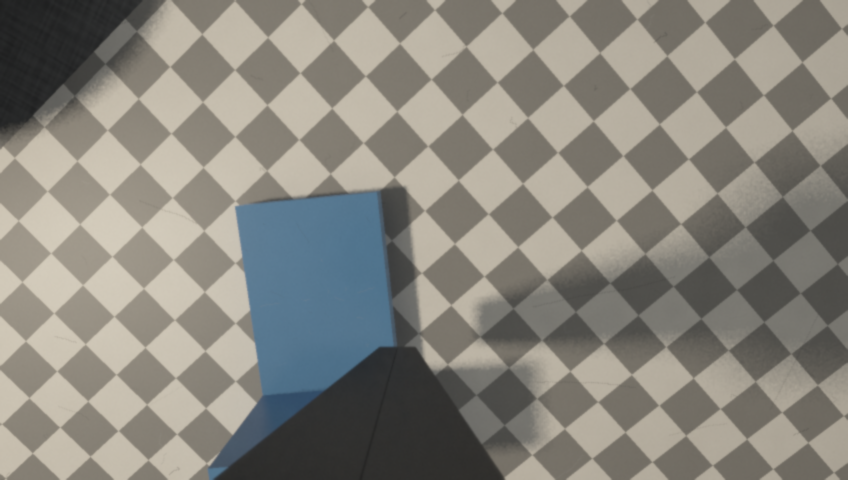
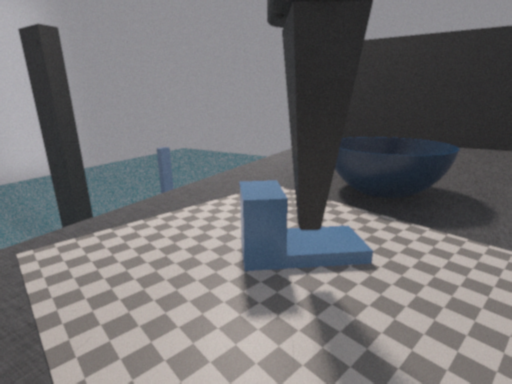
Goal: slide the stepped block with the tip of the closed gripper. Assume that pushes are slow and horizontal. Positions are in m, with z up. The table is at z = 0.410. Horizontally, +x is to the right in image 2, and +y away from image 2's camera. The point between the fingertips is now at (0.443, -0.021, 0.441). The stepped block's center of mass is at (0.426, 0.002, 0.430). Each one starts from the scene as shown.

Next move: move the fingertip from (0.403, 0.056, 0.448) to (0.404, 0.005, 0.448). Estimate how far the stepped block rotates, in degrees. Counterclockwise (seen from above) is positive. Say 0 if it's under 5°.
23

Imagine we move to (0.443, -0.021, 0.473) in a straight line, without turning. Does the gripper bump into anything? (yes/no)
no

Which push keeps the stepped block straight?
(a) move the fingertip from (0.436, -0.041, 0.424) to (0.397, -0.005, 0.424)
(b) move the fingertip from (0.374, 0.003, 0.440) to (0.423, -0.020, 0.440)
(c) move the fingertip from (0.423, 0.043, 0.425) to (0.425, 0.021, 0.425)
(c)

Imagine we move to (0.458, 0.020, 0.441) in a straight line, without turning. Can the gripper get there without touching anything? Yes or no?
Yes

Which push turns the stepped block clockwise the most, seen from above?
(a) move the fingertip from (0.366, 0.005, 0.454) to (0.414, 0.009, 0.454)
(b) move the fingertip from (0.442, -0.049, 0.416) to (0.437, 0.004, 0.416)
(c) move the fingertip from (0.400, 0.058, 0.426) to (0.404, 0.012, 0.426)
(a)
